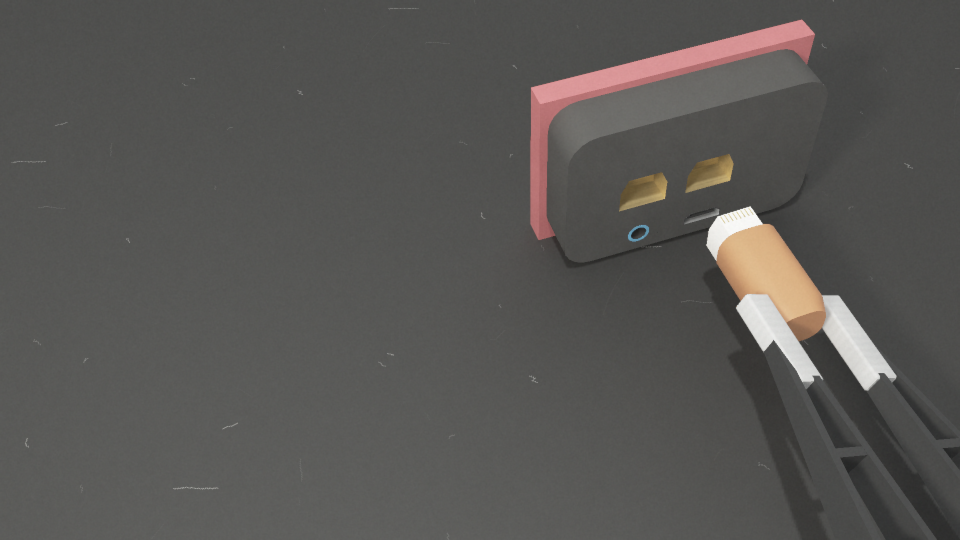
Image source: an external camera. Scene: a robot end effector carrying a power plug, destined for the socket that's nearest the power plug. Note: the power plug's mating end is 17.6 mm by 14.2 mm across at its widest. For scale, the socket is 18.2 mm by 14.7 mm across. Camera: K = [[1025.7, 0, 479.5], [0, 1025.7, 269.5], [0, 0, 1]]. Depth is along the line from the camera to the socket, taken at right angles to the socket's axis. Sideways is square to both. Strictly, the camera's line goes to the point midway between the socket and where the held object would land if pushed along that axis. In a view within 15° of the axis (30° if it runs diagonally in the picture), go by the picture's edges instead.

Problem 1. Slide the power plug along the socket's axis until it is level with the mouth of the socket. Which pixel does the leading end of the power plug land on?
[698, 175]

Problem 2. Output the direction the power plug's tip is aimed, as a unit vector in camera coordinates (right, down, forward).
[-0.32, -0.72, 0.61]

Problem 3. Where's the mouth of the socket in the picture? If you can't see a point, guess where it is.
[710, 172]

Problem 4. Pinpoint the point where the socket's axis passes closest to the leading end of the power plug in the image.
[743, 221]

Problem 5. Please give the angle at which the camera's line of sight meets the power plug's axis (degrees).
57 degrees

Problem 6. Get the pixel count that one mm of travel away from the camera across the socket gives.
1.6

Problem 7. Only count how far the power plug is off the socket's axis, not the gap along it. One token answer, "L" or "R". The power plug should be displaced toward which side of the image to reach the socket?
R

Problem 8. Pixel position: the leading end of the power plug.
[731, 224]

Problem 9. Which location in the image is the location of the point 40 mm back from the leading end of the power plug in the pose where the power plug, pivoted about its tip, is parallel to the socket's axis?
[788, 310]

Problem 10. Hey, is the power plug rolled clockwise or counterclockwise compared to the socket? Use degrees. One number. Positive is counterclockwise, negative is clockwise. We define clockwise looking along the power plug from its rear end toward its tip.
2

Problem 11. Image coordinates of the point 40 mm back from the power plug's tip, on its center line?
[788, 310]

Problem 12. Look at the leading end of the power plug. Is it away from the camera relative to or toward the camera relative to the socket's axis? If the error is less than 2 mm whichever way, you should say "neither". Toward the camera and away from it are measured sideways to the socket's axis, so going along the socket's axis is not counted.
toward

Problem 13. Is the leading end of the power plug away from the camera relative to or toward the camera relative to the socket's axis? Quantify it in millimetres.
toward, 2.6 mm

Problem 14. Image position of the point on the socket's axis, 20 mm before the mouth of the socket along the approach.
[736, 210]
